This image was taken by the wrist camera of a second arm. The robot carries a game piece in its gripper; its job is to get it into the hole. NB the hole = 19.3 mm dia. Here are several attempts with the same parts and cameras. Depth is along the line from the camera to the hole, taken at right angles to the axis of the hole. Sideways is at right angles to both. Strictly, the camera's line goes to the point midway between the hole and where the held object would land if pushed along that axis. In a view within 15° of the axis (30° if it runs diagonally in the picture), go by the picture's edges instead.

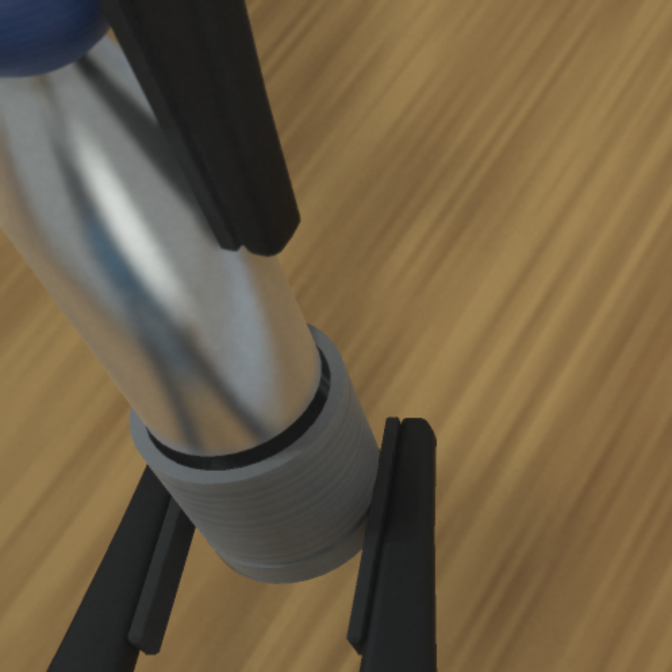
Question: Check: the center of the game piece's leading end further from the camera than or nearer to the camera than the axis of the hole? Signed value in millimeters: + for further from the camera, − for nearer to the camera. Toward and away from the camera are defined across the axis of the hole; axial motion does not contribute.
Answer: 0.0

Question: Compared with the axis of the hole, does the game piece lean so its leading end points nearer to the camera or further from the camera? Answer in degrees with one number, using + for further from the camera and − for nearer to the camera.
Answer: 0

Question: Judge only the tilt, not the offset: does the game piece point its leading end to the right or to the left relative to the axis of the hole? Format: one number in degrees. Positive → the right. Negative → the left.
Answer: 0
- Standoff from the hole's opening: 1.5 mm

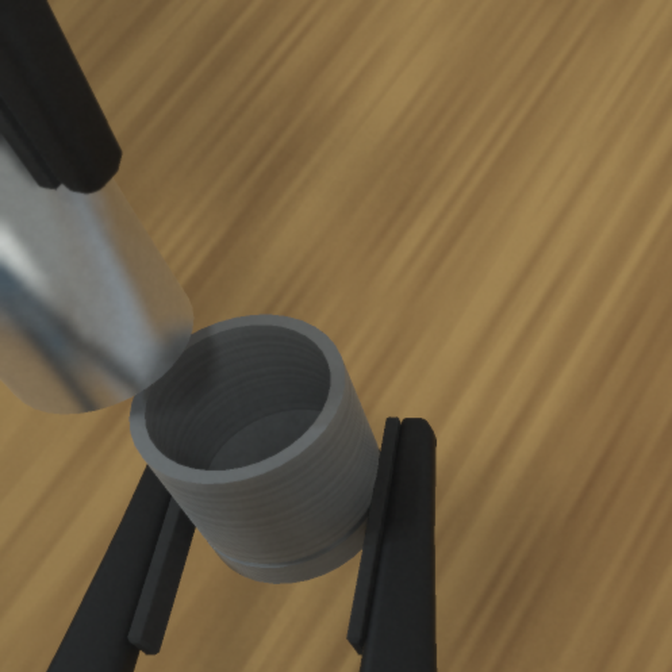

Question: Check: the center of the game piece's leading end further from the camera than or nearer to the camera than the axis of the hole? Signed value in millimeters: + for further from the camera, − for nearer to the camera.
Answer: 8.5

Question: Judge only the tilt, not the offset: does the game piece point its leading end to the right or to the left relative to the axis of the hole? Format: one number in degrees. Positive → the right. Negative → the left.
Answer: 2
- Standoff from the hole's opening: 7.0 mm
